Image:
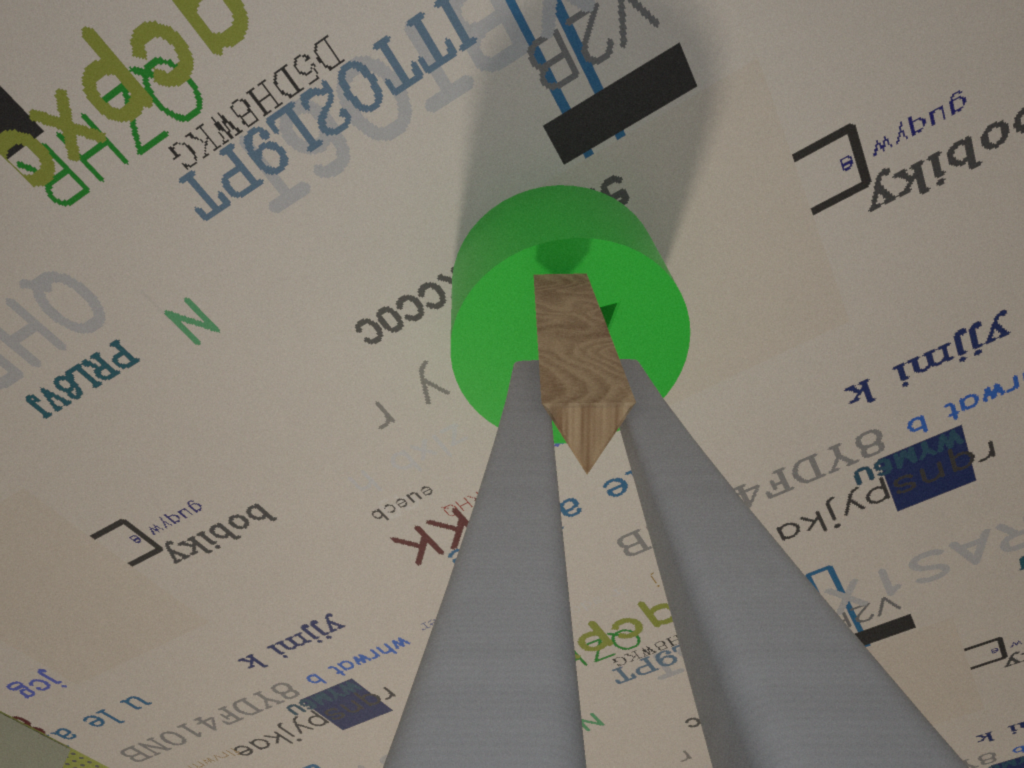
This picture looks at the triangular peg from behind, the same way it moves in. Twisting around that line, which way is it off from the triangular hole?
Clockwise.
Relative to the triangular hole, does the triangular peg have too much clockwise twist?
Yes.
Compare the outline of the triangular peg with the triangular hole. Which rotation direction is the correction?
Counterclockwise
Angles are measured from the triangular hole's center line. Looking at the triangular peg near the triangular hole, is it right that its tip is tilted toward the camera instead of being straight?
No
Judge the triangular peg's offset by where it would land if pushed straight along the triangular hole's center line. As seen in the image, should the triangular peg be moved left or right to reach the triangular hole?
Right
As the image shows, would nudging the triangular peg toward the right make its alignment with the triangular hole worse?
No
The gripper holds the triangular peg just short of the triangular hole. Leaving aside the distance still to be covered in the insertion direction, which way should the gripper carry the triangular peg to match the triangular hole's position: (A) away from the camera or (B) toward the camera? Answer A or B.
A
